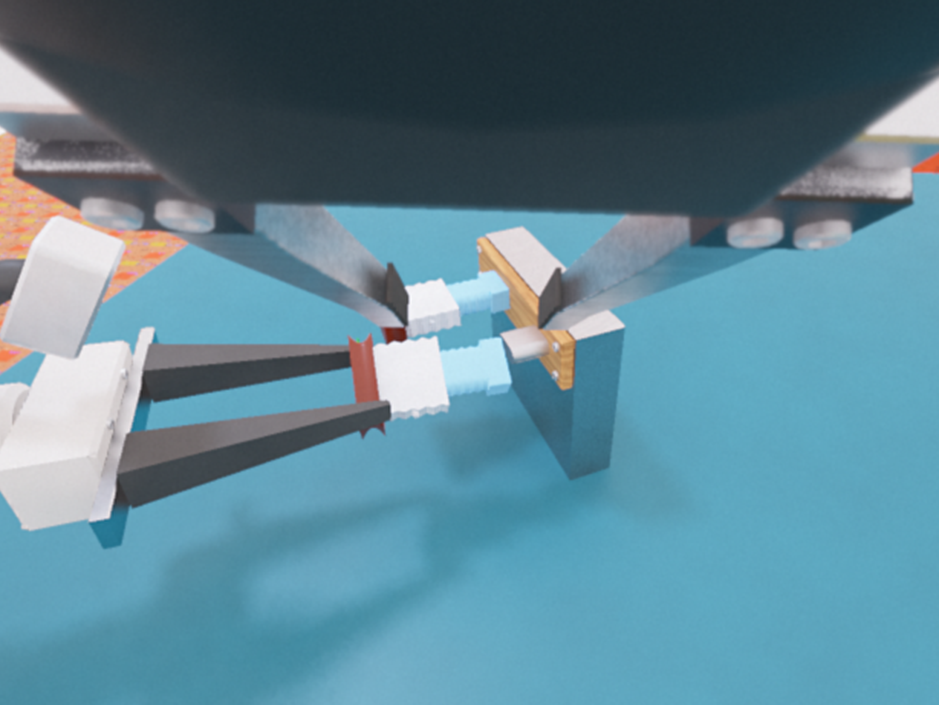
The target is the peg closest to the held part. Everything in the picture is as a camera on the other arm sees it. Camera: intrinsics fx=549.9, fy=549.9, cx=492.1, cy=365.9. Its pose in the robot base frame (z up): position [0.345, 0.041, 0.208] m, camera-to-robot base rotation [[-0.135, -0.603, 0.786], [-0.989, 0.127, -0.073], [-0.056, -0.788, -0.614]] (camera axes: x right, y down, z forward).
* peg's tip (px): (506, 348)
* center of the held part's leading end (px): (504, 364)
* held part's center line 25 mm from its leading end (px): (456, 372)
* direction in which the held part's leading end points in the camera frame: [0.97, -0.14, 0.18]
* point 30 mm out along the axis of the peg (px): (449, 363)
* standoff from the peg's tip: 3.0 mm
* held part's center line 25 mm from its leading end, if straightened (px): (457, 377)
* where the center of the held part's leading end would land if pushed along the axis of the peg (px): (509, 363)
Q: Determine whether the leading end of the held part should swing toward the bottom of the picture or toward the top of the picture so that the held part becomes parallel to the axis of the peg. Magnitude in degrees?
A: 7° up
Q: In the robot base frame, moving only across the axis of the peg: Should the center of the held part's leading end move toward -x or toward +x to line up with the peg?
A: +x
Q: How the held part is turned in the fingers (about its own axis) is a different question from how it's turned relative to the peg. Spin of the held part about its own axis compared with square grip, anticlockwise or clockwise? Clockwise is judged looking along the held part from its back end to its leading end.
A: clockwise
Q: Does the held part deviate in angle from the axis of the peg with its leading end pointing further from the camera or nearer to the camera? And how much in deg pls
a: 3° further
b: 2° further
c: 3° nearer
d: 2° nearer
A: c
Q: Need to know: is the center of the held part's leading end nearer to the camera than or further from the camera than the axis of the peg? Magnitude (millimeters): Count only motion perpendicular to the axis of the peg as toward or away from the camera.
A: Can't tell exactly from this view: probably between 7.0 mm nearer and 5.0 mm further. I'd look again from closer, or from another side.
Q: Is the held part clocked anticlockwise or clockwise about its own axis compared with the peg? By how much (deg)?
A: 30° clockwise
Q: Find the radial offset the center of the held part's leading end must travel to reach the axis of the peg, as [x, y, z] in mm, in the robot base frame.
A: [4.2, 0.9, 6.4]
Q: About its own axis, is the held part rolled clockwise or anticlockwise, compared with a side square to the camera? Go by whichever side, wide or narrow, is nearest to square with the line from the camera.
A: anticlockwise
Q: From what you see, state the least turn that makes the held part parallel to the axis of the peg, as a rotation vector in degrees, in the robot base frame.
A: [-3, -1, 7]
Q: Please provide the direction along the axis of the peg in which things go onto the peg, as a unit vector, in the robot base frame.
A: [0.21, -0.98, 0.00]
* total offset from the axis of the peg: 7.7 mm
